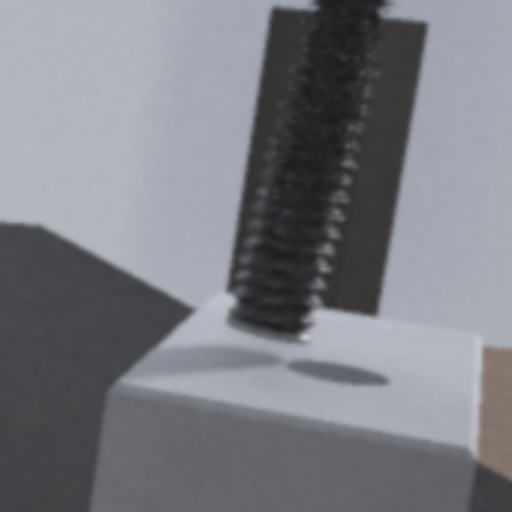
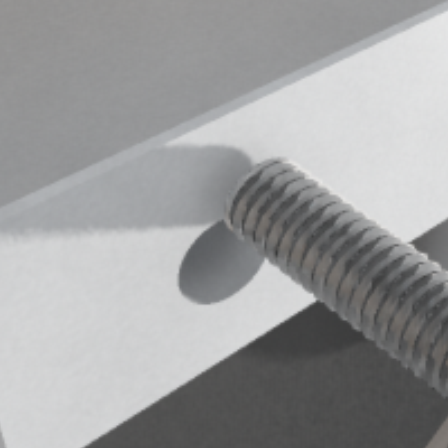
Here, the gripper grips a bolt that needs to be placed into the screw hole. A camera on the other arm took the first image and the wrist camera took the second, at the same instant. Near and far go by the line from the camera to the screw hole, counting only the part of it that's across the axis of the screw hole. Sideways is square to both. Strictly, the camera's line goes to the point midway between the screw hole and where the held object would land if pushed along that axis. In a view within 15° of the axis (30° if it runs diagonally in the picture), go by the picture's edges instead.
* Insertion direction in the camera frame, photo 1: [-0.11, 0.98, 0.19]
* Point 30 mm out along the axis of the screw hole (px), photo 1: [384, 95]
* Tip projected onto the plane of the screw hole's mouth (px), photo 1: [264, 353]
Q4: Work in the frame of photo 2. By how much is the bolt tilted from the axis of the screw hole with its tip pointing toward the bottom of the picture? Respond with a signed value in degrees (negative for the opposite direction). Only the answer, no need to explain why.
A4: 0
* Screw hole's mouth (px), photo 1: [336, 372]
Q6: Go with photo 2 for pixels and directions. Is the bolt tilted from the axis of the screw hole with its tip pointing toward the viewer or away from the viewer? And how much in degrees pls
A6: Toward, 5°
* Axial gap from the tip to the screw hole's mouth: 2.3 mm
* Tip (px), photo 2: [260, 194]
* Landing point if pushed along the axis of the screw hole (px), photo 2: [248, 185]
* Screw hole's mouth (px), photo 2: [225, 259]
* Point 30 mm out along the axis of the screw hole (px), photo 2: [392, 390]
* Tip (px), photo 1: [267, 333]
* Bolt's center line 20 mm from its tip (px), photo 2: [378, 281]
